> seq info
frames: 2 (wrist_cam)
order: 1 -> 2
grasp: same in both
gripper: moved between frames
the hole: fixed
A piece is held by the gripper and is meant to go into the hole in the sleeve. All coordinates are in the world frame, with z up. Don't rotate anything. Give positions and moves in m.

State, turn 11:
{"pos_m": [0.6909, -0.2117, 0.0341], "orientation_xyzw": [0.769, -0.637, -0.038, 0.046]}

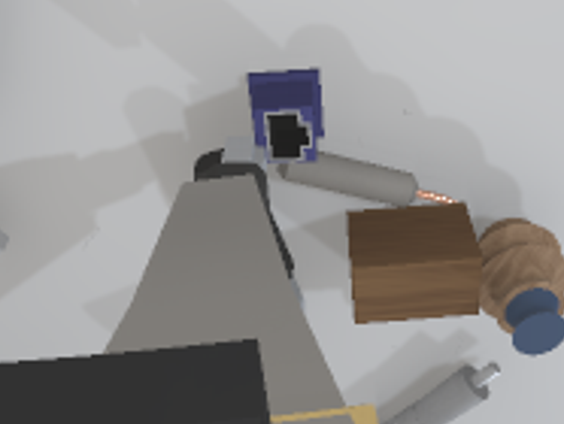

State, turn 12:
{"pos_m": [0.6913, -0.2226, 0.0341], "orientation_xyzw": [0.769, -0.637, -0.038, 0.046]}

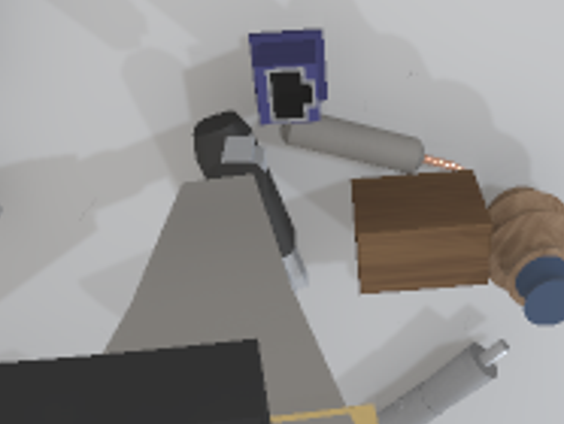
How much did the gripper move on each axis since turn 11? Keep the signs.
[0.0004, -0.0109, 0.0000]
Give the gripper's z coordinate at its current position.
0.0341
